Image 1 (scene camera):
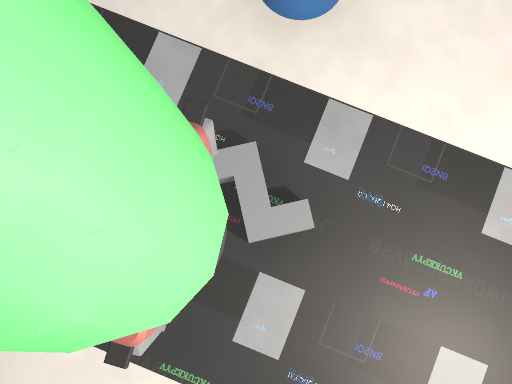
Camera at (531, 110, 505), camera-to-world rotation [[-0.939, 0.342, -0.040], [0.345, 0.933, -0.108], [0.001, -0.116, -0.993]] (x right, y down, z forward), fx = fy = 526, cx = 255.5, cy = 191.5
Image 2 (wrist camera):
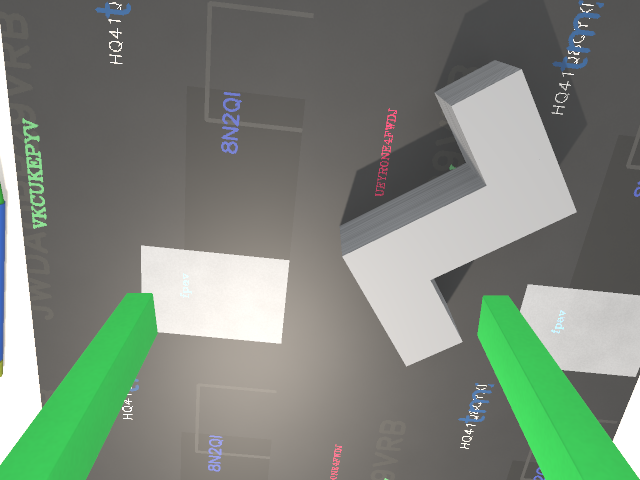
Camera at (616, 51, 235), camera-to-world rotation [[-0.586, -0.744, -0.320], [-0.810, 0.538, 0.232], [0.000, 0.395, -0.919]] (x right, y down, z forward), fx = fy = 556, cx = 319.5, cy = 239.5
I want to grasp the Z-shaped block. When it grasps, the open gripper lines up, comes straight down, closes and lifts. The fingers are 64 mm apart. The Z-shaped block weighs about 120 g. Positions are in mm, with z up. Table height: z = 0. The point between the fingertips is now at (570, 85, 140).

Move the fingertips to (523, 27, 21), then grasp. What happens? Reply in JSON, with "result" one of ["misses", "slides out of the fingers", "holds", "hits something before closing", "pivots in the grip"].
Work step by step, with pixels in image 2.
Open fingertips: (427, 166) and (588, 167)
Their height above the table: 21 mm
Way in: clear.
The fingers overlap it by 12 mm from their tips.
Width at the pads: 35 mm
Once gripped, the pads press on it about 20° from head-on.
Weight: about 120 g
Center of mass: (448, 219), 31 mm horizontally from the middle of where it's gripped
The pads can hold that.
Answer: {"result": "holds"}

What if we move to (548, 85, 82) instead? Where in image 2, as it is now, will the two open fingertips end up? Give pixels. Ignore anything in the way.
(254, 265) and (464, 266)

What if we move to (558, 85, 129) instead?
(203, 325) and (492, 327)

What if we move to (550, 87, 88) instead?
(243, 272) and (460, 274)
